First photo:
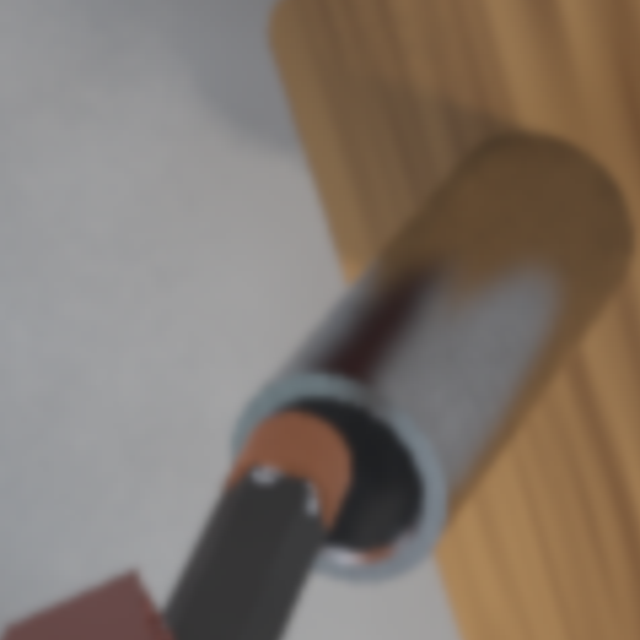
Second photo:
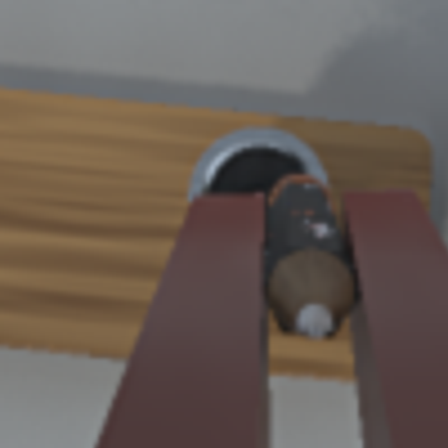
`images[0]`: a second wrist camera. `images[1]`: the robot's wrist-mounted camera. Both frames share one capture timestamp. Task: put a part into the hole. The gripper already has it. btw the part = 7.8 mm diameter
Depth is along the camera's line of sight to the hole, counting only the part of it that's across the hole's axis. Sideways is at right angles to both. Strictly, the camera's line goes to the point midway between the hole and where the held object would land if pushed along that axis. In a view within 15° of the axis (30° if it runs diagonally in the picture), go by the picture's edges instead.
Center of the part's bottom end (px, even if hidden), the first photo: [299, 458]
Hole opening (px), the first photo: [336, 481]
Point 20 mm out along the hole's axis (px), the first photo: [220, 628]
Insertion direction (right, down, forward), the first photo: [0.44, -0.60, 0.67]
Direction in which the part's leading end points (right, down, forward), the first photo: [0.24, -0.55, 0.80]
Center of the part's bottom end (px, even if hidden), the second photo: [300, 205]
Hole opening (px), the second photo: [259, 195]
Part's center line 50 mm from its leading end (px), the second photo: [306, 256]
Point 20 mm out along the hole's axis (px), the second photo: [254, 167]
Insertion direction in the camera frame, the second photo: [-0.09, 0.24, 0.97]
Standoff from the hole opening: 6 mm
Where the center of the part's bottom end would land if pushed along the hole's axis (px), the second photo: [300, 213]
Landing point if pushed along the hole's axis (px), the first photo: [335, 414]
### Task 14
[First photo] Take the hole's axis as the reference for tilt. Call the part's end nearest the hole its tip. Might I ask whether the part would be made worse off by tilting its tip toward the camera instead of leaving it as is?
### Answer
No
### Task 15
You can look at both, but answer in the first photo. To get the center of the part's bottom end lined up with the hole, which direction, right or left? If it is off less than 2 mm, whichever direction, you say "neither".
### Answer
Right
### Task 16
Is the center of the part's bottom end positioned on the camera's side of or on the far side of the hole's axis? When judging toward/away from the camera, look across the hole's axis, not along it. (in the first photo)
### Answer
Camera's side
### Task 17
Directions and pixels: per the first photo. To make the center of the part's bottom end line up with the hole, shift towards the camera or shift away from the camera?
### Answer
Away
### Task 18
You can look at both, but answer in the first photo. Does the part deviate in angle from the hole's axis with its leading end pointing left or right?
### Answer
Left
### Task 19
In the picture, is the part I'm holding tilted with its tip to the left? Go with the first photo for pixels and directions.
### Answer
Yes
